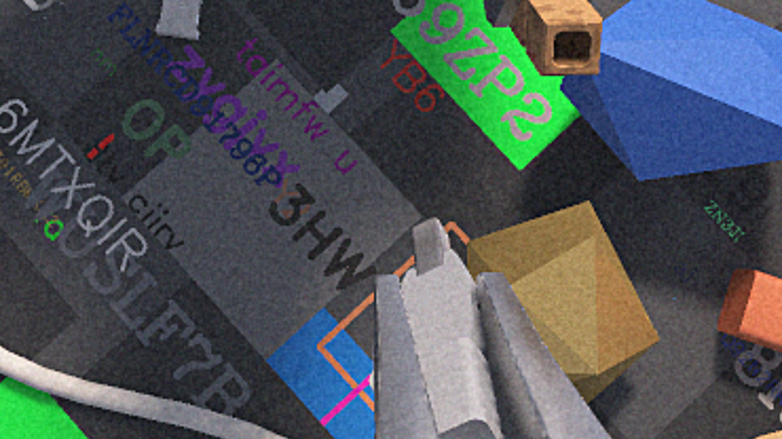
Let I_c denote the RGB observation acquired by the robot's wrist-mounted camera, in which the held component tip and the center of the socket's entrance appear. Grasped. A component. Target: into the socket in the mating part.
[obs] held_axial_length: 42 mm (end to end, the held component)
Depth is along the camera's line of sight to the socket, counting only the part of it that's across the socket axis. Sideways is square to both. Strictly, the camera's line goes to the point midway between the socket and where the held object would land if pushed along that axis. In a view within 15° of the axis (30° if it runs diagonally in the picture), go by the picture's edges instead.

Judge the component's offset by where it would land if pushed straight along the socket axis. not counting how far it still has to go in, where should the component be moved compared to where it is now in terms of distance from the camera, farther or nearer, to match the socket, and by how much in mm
nearer, 15 mm
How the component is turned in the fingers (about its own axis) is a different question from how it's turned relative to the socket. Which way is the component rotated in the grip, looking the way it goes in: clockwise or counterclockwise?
counterclockwise
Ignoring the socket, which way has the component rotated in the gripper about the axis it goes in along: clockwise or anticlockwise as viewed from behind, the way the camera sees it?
anticlockwise
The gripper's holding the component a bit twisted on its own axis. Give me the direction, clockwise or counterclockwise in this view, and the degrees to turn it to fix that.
Clockwise, 30°
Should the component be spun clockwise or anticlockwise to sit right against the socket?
clockwise
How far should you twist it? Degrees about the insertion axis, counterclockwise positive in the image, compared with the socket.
-30
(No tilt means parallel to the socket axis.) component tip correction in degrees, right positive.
-4
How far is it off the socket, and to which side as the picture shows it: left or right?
26 mm to the left
